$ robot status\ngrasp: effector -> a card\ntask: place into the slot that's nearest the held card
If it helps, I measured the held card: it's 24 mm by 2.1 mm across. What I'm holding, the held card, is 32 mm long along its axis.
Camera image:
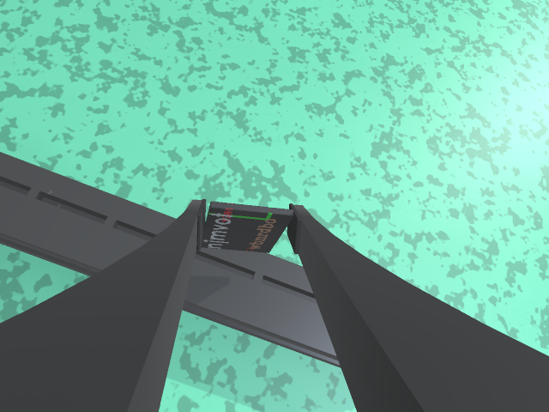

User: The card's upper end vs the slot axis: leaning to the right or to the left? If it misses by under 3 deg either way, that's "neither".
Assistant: neither

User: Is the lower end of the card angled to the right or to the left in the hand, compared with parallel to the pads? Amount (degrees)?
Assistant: Left, 7 deg

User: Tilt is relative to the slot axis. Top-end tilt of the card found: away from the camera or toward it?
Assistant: The top end is tilted 3° away from the camera.

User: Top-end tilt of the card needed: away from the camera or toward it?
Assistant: The top end needs tilting 3° toward the camera.

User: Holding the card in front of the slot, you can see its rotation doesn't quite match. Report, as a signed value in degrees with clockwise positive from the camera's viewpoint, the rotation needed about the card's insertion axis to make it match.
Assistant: +17 degrees

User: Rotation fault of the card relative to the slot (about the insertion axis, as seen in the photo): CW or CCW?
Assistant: CCW

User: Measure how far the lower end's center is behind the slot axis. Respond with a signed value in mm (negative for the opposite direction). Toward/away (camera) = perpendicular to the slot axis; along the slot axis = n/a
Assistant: 4.4

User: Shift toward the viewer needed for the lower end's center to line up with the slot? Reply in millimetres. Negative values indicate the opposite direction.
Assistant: 4.4
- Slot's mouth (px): [221, 263]
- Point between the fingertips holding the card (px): [247, 216]
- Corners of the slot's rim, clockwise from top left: [190, 247], [255, 272], [252, 280], [187, 255]
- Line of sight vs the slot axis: 16 deg
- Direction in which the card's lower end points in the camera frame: [-0.23, 0.43, 0.87]
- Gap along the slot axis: 9.5 mm
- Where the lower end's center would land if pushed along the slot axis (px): [232, 255]
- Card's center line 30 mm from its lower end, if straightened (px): [249, 216]
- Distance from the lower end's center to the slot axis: 4.9 mm
